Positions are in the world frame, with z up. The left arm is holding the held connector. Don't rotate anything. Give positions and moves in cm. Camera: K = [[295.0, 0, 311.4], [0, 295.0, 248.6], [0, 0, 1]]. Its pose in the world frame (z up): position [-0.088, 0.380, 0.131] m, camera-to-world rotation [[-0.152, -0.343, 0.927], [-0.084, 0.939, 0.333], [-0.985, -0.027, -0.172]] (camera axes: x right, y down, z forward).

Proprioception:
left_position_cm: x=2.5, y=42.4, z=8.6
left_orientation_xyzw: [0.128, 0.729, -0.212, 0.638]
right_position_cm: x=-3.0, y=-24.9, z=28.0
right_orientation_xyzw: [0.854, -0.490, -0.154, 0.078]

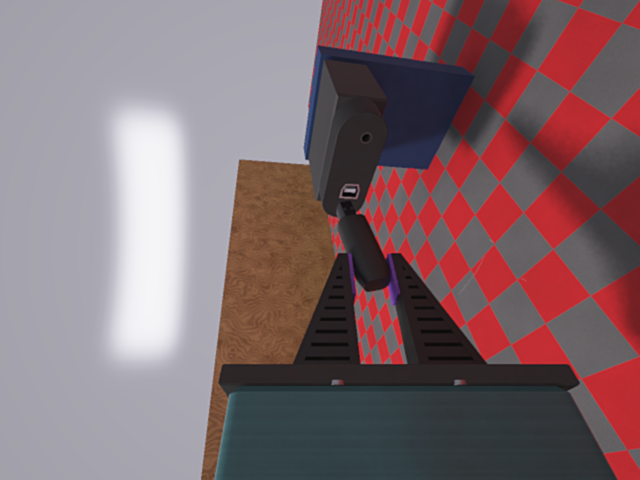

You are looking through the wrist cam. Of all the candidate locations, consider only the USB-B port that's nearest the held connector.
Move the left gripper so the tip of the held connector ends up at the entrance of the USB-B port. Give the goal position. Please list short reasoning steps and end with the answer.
Now at x=2.5, y=42.4, z=8.6
Move by x=1.8, y=-0.5, z=-0.7
x: 2.5 + 1.8 = 4.3
y: 42.4 - 0.5 = 41.9
z: 8.6 - 0.7 = 7.9
Final answer: x=4.3, y=41.9, z=7.9
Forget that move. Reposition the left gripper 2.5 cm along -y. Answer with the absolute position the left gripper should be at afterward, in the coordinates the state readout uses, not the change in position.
x=2.5, y=39.9, z=8.6
